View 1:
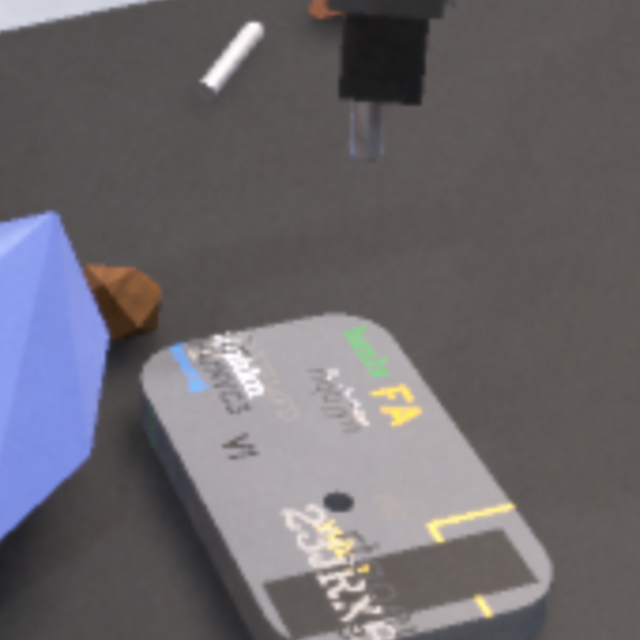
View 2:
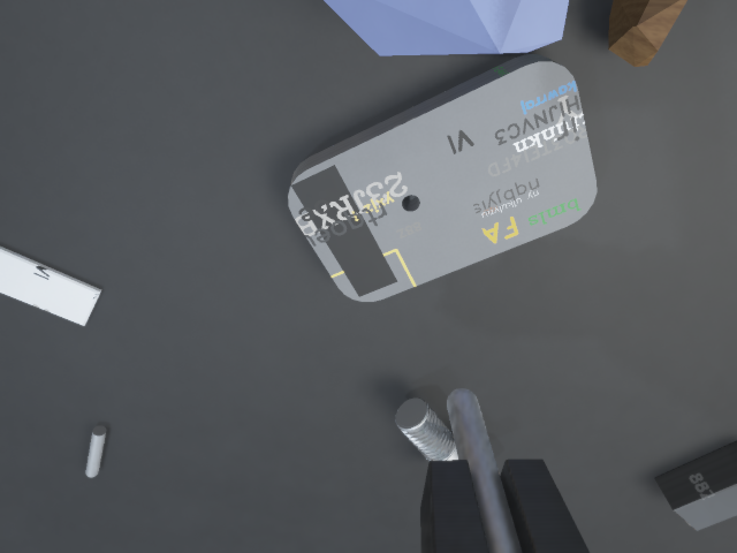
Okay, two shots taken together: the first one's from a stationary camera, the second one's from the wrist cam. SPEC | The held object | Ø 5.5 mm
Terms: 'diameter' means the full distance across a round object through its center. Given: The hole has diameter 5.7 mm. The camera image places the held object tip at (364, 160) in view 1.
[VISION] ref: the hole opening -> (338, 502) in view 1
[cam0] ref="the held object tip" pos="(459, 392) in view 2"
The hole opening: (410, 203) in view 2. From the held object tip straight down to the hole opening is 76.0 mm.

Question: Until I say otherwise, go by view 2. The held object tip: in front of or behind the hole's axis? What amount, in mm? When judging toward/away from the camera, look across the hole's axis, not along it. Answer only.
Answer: 0.0 mm

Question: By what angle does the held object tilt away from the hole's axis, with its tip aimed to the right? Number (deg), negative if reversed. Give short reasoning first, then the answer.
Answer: Tip at (459, 392)
20 mm back along its center line: (486, 498)
If it were straight, that would be at (486, 498)
The difference has a component of 0.1 px to the right
At about 6.95 px/mm, that's 0.1 / 6.95 = 0.0 mm
Its tail end leans asin(0.0 / 20) = 0° that way
So: 0

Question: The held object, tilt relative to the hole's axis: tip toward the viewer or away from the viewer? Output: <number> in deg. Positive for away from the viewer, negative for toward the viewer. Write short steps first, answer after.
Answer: If it were straight, the held object would be seen about 50° from end-on
It's seen about 50° from end-on
Its tail end leans 50 - 50 = 0°
So: 0
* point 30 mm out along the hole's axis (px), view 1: (347, 376)
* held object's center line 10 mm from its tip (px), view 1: (368, 110)
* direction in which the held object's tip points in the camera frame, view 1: [0.02, 0.84, 0.54]
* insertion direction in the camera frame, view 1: [0.02, 0.84, 0.54]
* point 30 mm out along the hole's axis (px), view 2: (424, 255)
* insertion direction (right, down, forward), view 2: [-0.04, -0.57, 0.82]
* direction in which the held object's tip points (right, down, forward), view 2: [-0.04, -0.57, 0.82]
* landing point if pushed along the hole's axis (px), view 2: (411, 203)
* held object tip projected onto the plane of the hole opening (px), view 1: (338, 502)
